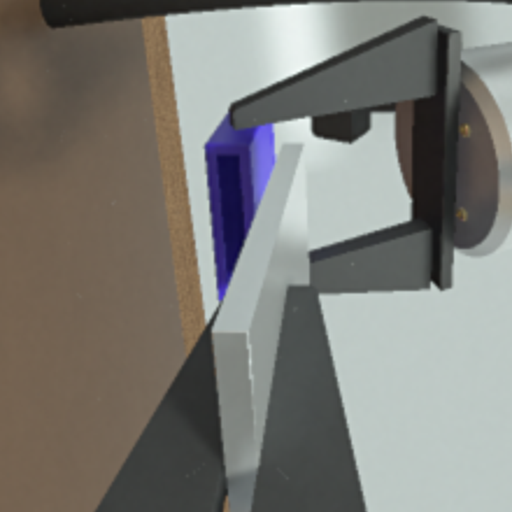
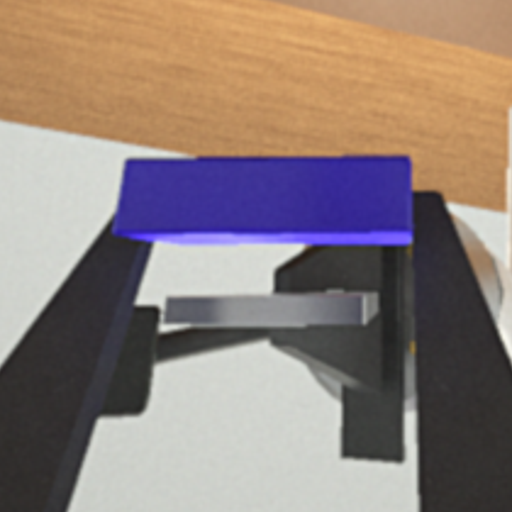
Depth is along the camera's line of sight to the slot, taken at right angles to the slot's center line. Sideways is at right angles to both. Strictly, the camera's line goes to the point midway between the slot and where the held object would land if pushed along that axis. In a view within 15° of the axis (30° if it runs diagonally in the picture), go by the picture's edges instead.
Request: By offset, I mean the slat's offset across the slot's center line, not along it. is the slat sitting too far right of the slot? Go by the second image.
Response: no
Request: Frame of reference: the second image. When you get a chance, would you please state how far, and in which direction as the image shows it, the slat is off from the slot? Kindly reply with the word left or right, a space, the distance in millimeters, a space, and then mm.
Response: left 7.1 mm
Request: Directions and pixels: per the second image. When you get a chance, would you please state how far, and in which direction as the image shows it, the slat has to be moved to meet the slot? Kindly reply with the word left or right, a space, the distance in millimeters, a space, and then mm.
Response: right 7.1 mm
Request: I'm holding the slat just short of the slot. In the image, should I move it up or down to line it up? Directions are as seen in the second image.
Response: up
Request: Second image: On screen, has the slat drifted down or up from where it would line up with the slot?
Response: Down
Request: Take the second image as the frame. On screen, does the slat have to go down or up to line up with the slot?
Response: Up
